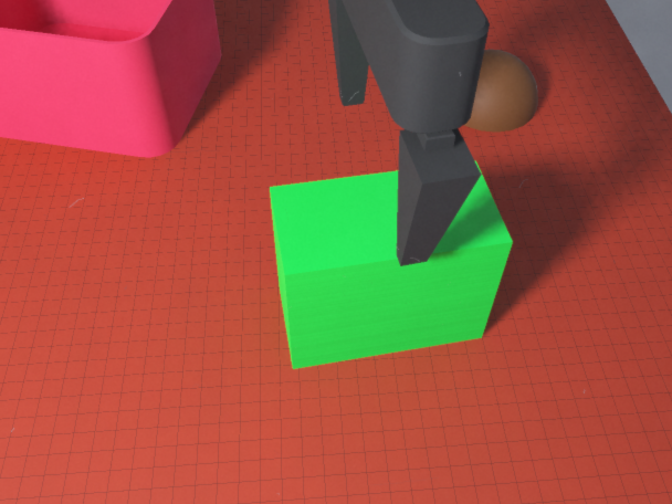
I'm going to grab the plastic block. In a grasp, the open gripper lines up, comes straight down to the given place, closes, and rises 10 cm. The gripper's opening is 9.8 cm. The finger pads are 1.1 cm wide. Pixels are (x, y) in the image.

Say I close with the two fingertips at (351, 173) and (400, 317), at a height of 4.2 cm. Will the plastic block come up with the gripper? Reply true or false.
true
